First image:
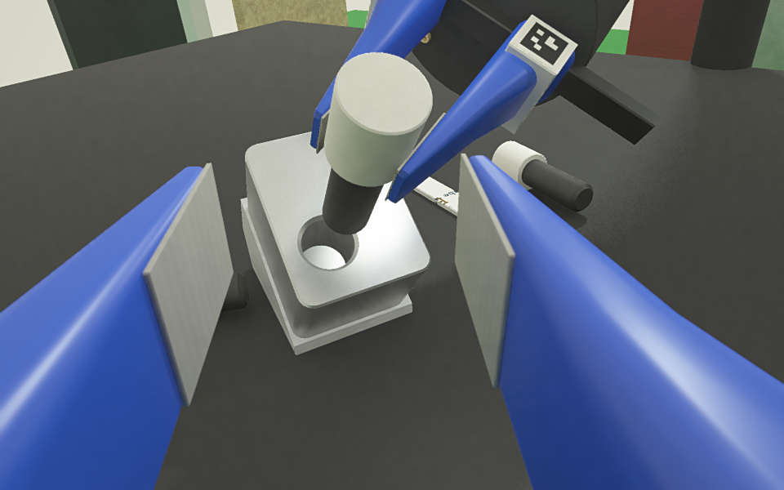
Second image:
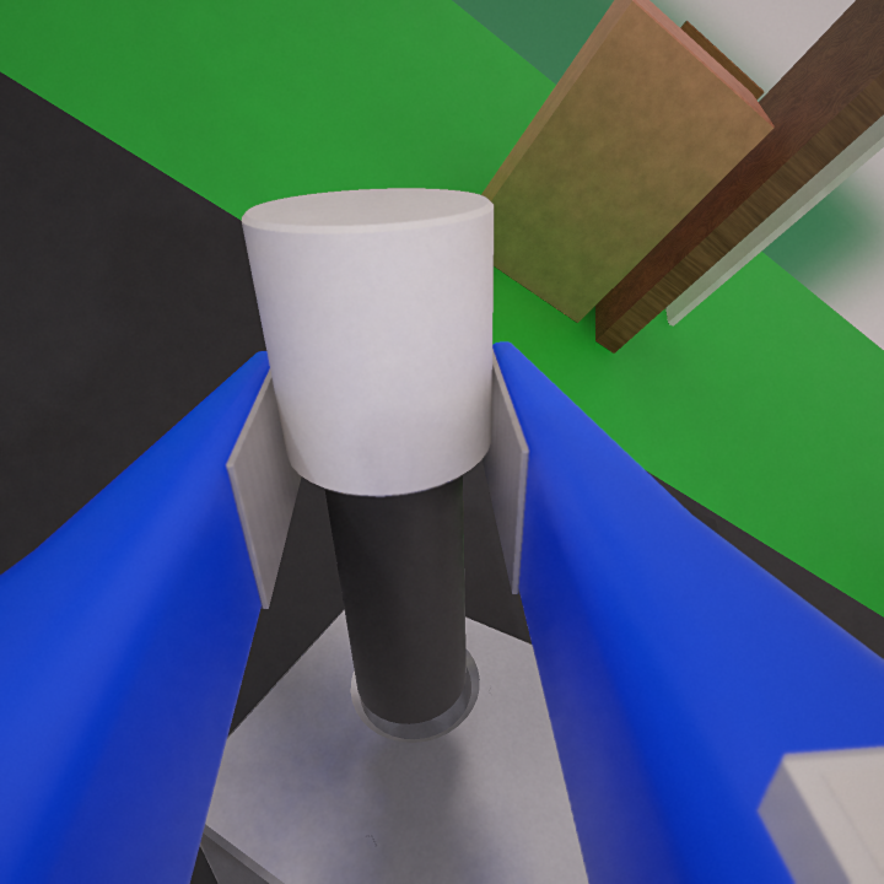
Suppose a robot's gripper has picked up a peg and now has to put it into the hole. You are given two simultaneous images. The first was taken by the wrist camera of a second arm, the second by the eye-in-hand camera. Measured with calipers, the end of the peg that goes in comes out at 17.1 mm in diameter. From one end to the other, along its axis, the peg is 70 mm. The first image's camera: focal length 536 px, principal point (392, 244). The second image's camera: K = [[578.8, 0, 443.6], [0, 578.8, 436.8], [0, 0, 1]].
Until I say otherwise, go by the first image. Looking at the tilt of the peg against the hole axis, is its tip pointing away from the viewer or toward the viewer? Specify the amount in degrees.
away, 1°
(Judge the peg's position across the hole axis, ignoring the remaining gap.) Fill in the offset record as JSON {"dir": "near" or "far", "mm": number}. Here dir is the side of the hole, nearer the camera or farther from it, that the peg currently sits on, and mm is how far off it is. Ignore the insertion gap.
{"dir": "far", "mm": 7.3}
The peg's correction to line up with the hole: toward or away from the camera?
Toward
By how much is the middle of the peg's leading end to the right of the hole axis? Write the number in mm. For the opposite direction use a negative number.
+3.1
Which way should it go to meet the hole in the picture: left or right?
Left
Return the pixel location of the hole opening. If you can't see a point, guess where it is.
(328, 242)
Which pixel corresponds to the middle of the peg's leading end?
(345, 215)
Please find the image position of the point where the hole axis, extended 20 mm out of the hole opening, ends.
(335, 218)
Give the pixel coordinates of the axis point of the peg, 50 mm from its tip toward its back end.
(369, 138)
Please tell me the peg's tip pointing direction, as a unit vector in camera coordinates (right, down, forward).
[-0.21, 0.37, 0.90]
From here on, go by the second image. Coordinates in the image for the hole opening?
(415, 680)
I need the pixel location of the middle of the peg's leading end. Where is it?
(412, 681)
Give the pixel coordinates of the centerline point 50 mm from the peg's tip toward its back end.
(386, 395)
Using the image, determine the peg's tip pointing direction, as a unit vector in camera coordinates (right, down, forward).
[0.03, 0.87, 0.50]
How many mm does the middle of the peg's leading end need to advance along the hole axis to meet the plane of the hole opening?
10.5 mm
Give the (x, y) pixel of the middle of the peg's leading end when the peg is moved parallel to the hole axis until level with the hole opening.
(415, 722)
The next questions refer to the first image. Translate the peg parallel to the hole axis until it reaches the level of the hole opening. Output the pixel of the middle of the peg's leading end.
(341, 227)
